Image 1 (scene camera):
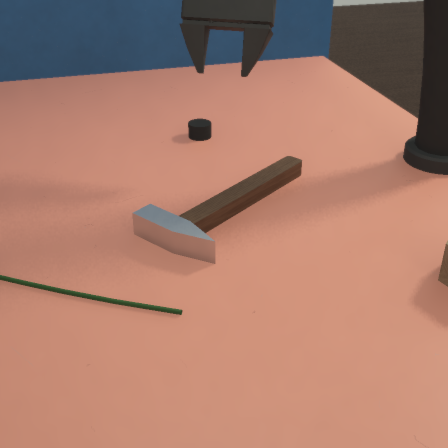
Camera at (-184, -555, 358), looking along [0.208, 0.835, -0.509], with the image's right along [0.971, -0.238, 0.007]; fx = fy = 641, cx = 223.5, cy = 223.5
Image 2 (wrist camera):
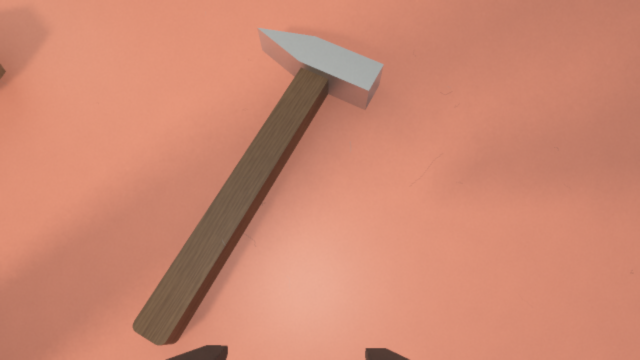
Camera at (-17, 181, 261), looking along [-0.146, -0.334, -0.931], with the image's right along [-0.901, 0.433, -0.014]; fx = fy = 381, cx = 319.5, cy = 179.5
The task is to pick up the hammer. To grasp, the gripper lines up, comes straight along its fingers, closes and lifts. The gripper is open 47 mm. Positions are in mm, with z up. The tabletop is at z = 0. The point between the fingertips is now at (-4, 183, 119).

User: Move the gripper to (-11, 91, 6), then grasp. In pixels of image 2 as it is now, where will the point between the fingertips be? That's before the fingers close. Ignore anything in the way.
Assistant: (261, 208)

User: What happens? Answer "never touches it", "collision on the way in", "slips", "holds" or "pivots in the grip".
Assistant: collision on the way in

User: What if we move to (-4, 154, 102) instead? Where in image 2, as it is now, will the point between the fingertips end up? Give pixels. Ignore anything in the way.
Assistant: (270, 280)

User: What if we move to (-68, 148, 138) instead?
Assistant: (416, 170)

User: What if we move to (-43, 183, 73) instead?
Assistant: (378, 307)
